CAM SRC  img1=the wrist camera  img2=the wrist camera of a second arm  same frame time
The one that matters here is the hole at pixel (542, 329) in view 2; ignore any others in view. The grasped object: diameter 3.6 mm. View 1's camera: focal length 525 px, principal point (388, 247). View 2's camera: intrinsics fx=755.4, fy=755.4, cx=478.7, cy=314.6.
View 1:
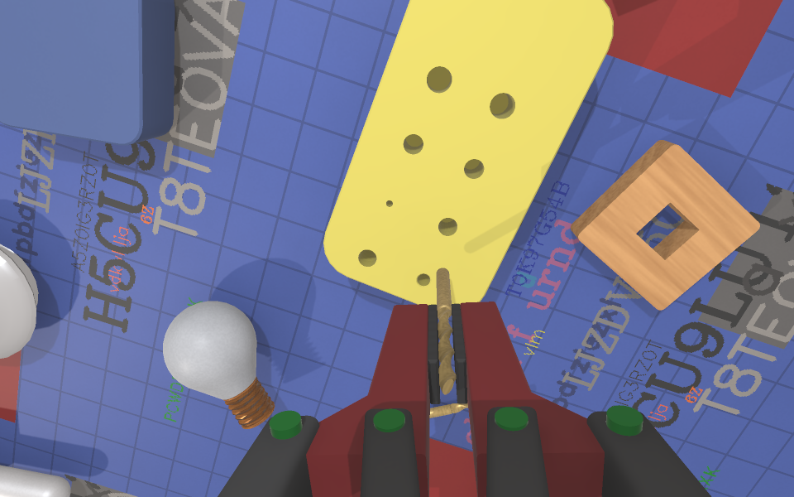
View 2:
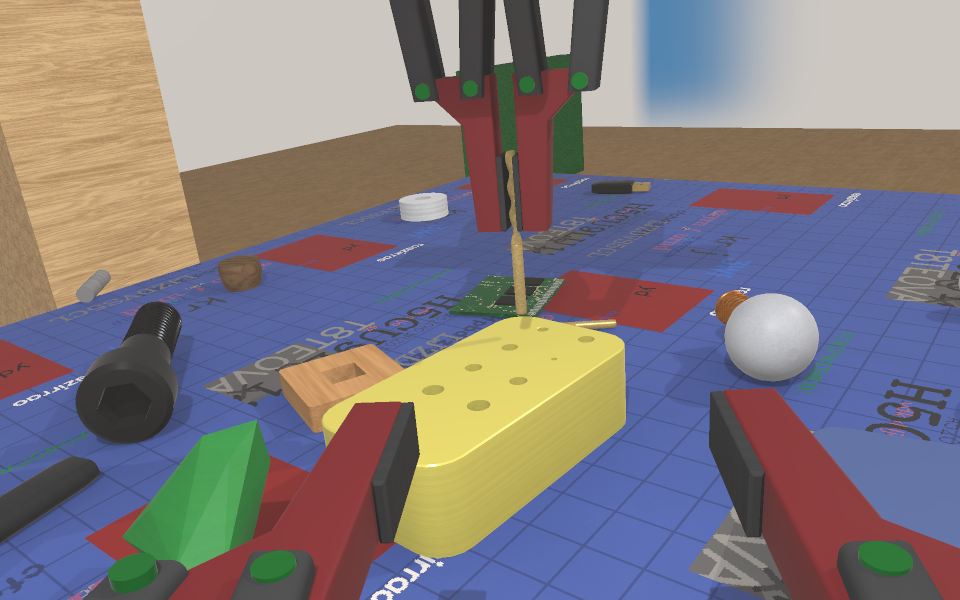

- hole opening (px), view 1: (423, 280)
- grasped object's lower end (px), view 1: (442, 273)
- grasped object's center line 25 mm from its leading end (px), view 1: (444, 314)
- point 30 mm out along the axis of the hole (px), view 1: (421, 329)
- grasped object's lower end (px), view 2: (521, 313)
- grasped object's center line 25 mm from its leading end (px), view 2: (516, 240)
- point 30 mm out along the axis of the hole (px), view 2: (537, 244)
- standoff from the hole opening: 8 mm
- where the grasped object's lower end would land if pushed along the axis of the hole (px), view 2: (523, 334)
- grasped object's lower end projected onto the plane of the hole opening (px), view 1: (442, 263)
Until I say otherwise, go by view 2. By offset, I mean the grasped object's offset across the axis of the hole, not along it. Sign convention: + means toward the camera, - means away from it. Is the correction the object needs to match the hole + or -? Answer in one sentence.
The correction is -.
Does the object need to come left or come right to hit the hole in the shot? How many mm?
Right, 7 mm
